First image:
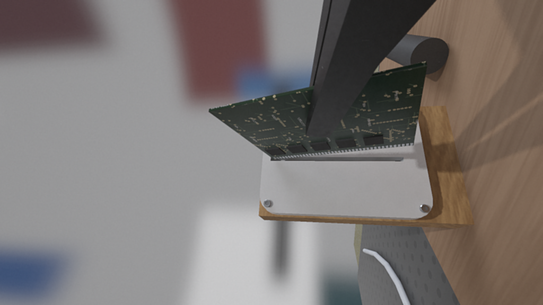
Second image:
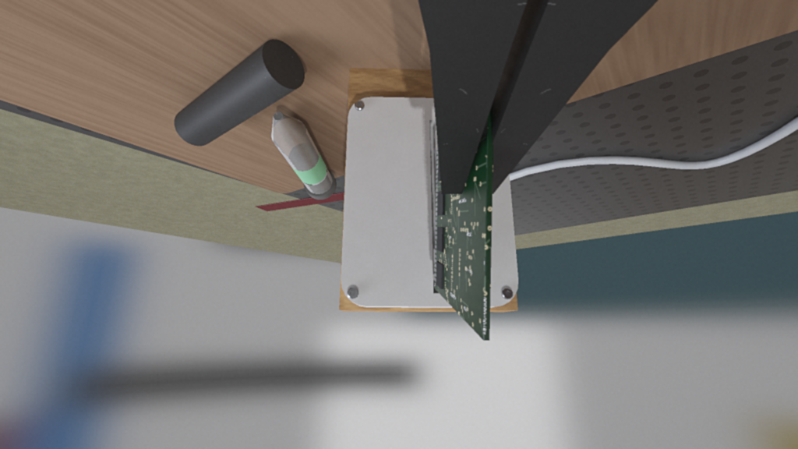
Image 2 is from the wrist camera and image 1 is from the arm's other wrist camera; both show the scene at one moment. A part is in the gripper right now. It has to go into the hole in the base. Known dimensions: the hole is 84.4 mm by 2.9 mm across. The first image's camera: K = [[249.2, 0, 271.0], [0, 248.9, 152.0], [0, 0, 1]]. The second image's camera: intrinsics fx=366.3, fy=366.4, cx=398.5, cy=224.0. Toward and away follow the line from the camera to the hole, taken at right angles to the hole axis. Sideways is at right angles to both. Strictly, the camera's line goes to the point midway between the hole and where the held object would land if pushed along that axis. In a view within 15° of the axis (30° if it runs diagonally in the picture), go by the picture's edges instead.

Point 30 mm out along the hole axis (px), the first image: (338, 138)
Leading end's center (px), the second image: (437, 192)
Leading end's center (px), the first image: (335, 152)
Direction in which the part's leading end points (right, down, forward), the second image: [-0.08, -0.01, 1.00]
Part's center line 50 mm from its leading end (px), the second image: (468, 178)

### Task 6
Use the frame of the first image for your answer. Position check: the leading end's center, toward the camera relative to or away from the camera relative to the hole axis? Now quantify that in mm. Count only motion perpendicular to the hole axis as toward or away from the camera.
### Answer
0.0 mm

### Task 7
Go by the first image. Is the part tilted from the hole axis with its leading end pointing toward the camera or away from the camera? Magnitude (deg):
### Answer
Away, 6°
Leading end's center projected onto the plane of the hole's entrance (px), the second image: (434, 200)
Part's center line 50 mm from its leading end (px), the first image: (312, 115)
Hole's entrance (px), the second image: (434, 201)
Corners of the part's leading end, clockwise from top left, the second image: (437, 100), (441, 100), (437, 283), (434, 283)
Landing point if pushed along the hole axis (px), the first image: (334, 159)
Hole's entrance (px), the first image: (334, 159)
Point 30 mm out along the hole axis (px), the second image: (443, 175)

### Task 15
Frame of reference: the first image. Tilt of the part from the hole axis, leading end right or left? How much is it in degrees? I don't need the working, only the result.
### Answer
Right, 15°

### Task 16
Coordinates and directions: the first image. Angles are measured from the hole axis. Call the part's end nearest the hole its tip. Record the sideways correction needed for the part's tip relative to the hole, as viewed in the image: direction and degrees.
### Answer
Left, 15°
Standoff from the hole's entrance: 11.6 mm

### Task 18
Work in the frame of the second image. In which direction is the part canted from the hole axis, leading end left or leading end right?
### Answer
Left

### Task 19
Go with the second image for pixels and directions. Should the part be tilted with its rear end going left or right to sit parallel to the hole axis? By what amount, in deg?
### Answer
Left, 8°
